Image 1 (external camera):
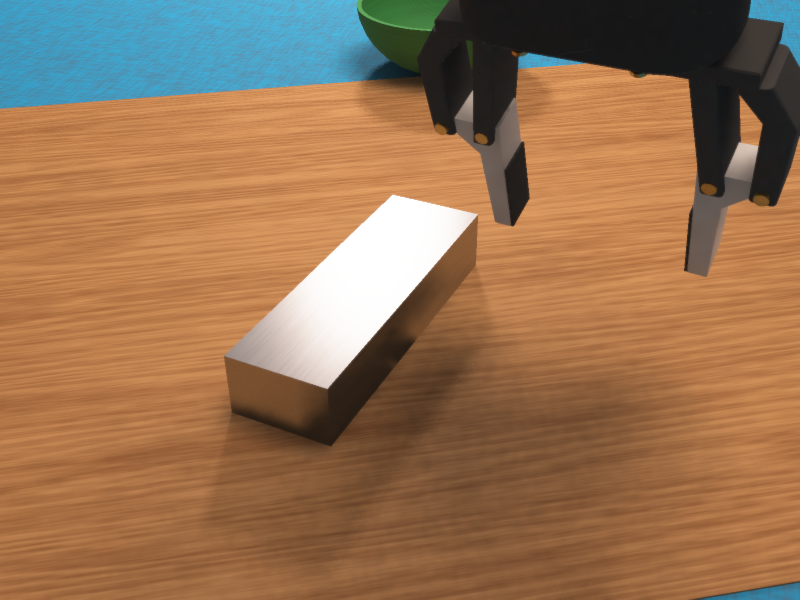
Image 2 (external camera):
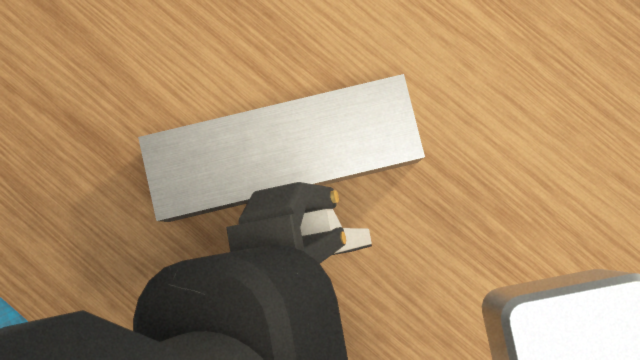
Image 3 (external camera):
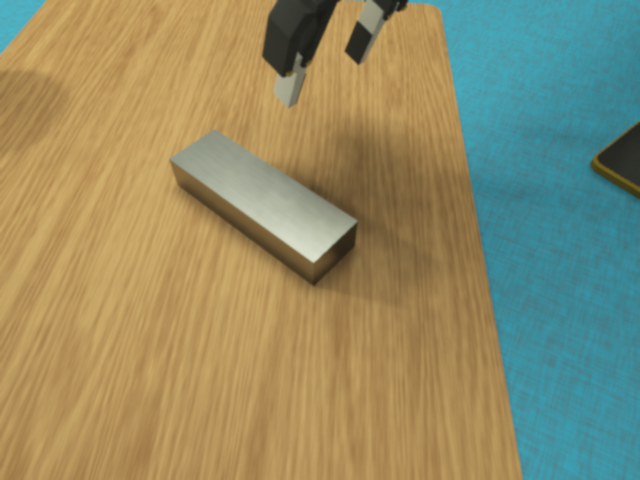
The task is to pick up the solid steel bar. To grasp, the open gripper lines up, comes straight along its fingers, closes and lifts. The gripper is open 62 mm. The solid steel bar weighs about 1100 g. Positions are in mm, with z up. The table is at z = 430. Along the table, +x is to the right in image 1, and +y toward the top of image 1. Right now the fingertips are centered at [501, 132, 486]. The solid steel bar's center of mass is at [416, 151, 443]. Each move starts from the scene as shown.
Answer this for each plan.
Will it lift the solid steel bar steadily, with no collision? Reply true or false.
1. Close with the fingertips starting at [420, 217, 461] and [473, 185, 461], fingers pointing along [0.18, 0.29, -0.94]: false
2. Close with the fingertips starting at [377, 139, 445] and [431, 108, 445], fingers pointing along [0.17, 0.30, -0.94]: false
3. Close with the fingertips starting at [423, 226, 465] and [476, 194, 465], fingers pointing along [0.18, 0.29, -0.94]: false
